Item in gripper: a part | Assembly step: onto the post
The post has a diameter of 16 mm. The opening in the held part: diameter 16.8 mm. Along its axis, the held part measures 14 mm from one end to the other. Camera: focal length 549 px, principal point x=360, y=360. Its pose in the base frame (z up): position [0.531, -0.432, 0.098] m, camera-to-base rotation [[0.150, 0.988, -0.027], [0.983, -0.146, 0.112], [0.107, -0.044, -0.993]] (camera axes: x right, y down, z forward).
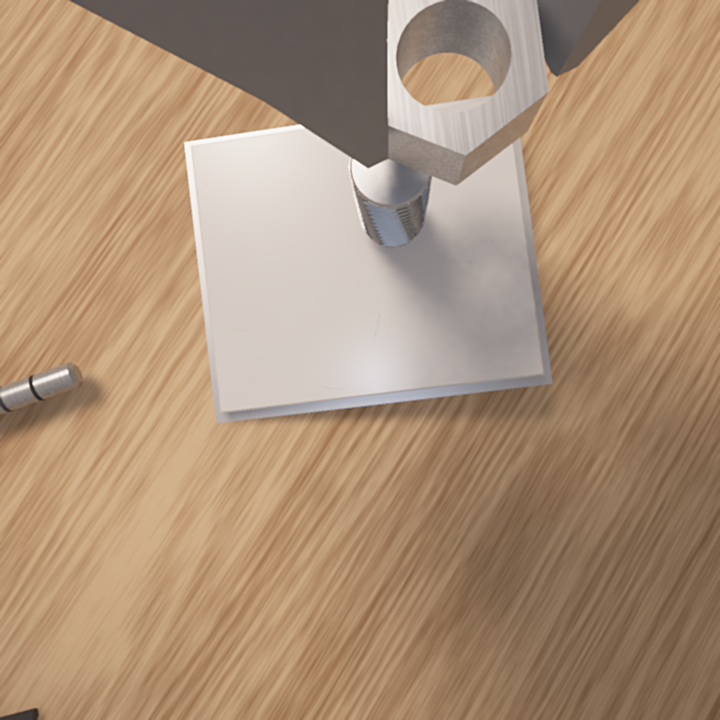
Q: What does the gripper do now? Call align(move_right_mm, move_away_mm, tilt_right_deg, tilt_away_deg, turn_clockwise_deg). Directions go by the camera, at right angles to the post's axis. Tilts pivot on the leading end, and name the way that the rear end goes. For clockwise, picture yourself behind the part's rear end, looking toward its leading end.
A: align(-8.7, -8.8, 0, 0, 0)
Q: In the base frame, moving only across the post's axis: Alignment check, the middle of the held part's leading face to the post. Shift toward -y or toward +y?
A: -y
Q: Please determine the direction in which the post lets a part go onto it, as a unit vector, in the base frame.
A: [0.01, 0.18, -0.98]
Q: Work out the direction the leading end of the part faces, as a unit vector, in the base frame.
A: [0.00, 0.18, -0.98]
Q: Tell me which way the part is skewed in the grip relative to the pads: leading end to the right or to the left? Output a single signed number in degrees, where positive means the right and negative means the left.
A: 1
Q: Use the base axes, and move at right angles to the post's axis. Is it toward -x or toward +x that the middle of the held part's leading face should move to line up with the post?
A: +x
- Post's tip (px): x=390, y=165
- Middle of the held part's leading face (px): x=445, y=101
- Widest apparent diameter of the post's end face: 79 px
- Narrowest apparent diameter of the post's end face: 76 px
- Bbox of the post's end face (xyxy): [351, 126, 430, 204]
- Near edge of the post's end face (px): x=387, y=204
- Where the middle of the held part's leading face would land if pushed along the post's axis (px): x=442, y=121
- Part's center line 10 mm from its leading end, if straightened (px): x=451, y=69
